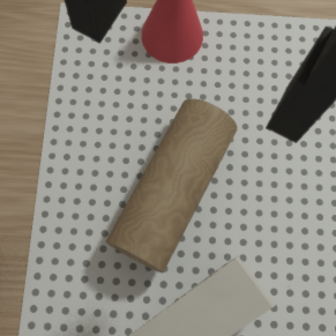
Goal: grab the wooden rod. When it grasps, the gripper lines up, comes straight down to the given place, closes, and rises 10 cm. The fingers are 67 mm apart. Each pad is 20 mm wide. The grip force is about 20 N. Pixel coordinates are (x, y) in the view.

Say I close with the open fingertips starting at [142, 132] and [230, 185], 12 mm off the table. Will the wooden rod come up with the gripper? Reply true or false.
true
